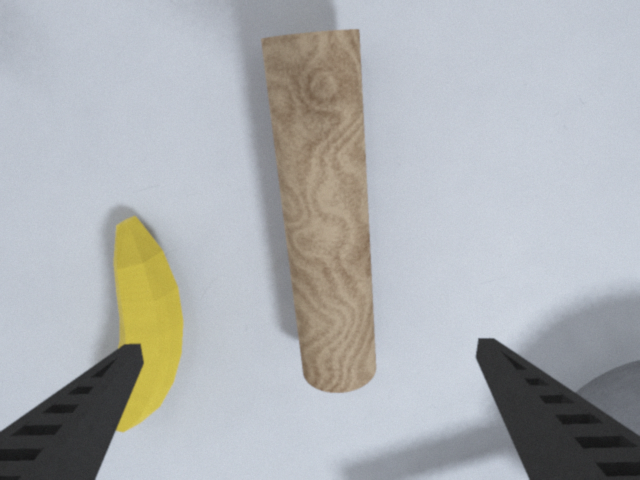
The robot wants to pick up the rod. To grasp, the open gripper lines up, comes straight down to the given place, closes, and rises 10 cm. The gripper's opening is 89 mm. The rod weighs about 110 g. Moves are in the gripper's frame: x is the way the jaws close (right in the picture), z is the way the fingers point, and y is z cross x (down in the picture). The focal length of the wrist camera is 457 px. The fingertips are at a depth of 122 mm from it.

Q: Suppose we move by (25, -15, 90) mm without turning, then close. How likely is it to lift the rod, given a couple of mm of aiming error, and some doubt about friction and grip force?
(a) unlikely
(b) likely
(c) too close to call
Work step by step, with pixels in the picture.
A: Open fingertips: (264, 198) and (467, 196)
Their height above the table: 22 mm
Way in: clear.
The fingers overlap it by 16 mm from their tips.
Width at the pads: 37 mm
Once gripped, the pads press on it about 10° from head-on.
Weight: about 110 g
Center of mass: (326, 225), 14 mm horizontally from the middle of where it's gripped
The pads can hold that.
Answer: b

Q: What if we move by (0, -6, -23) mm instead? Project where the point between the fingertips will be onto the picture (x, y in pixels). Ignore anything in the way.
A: (311, 390)

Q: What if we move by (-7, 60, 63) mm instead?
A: (295, 378)
